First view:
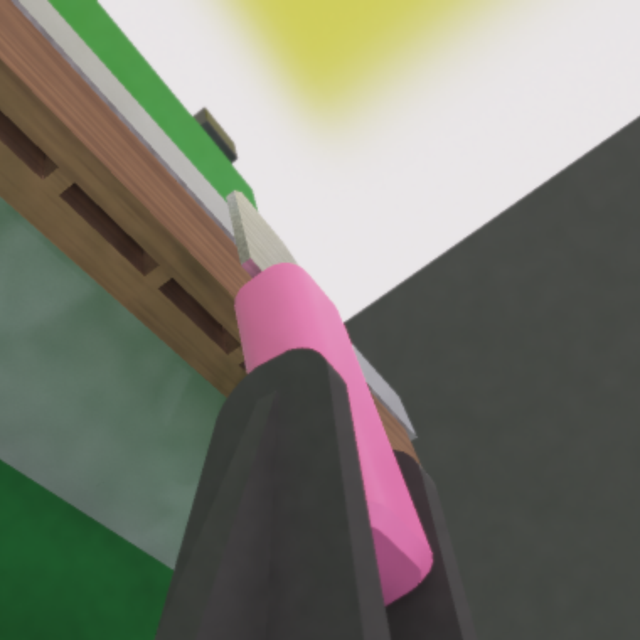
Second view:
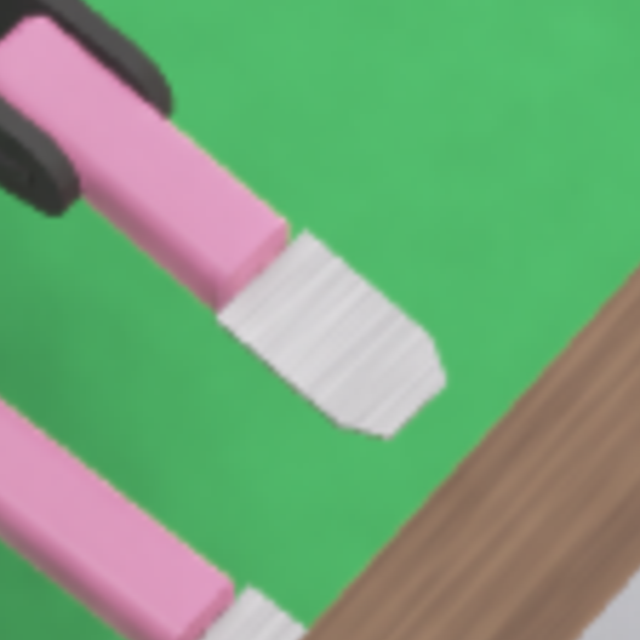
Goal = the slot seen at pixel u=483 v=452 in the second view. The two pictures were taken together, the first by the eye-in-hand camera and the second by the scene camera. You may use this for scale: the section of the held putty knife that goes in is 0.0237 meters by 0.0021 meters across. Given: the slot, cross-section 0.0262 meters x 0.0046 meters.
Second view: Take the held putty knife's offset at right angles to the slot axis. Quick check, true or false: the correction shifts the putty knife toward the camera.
False
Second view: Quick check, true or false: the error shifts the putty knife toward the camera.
True
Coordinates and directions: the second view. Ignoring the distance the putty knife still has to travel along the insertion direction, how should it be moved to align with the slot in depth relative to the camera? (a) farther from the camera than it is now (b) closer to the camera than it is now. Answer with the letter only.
a
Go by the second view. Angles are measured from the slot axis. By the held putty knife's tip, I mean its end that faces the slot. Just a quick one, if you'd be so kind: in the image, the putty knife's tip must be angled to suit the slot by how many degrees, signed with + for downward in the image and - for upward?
-3°
